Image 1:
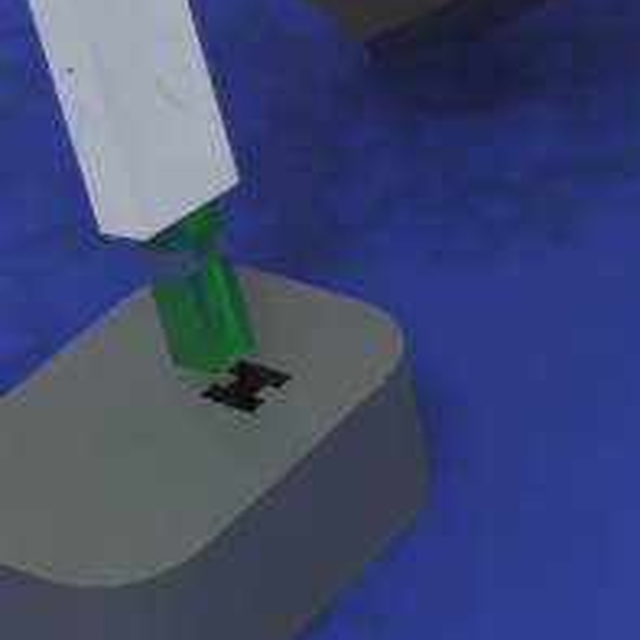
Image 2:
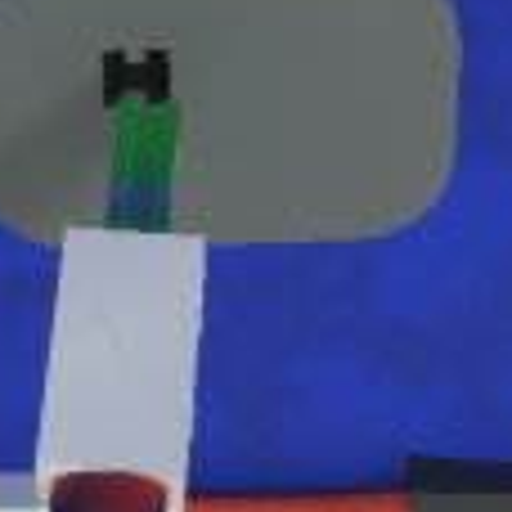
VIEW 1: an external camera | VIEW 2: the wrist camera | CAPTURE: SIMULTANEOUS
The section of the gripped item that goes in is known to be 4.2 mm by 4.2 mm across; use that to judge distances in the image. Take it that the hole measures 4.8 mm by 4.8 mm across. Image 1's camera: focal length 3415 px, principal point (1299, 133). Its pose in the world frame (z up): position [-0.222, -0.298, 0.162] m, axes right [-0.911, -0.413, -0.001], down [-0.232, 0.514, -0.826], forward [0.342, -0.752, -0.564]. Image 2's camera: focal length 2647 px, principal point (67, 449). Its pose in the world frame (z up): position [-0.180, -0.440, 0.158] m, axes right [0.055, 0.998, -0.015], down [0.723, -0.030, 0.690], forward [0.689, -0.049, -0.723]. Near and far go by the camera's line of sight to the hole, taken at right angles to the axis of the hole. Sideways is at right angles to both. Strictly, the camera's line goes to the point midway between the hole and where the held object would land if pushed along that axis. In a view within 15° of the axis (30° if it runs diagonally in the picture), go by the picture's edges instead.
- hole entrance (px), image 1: (246, 386)
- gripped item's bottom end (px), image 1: (215, 357)
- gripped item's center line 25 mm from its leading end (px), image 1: (121, 42)
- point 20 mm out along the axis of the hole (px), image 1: (195, 160)
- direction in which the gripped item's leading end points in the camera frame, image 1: [0.13, 0.90, 0.42]
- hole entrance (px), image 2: (135, 78)
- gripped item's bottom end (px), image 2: (149, 118)
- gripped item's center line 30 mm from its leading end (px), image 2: (112, 471)
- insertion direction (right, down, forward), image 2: [0.01, -0.69, 0.72]
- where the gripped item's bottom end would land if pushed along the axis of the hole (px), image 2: (149, 93)
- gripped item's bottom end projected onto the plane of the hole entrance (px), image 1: (223, 388)
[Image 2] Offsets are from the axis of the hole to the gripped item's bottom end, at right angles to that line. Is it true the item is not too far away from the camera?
No
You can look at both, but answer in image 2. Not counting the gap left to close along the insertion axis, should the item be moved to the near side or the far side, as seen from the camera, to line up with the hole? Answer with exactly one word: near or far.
near
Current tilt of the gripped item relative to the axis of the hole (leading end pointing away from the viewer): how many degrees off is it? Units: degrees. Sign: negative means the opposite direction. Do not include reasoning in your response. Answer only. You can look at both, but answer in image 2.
-10.6
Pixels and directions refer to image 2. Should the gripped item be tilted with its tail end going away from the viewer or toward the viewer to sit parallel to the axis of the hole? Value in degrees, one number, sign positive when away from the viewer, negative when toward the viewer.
-10.6
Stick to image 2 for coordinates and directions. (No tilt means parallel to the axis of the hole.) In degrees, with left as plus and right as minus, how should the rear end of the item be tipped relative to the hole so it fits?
-5.0°
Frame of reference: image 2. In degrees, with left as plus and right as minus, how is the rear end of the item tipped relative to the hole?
+5.0°
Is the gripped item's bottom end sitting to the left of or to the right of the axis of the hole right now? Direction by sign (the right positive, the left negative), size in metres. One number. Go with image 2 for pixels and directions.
0.0009
